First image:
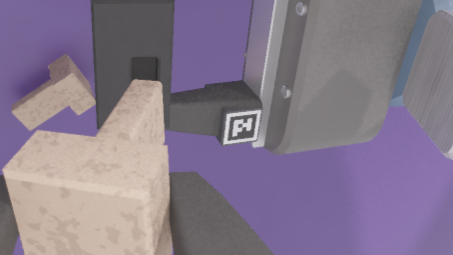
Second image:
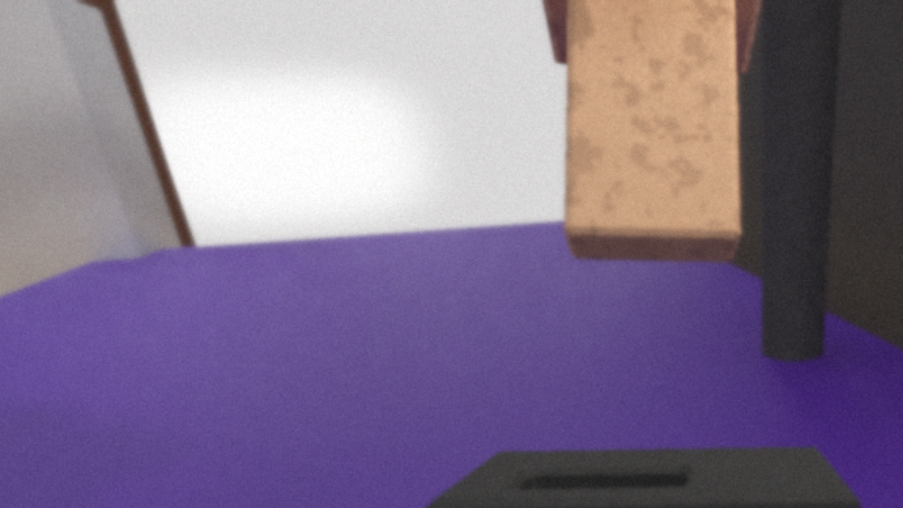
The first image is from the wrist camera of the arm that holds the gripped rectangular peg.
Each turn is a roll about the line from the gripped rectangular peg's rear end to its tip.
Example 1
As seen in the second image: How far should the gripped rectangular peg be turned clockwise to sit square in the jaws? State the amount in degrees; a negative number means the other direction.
-4
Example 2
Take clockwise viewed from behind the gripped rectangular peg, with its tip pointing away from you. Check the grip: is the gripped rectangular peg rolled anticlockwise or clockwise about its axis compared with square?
Anticlockwise
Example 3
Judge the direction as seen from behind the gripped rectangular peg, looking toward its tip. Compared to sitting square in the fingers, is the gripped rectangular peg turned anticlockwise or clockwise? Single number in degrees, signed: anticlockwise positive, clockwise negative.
4
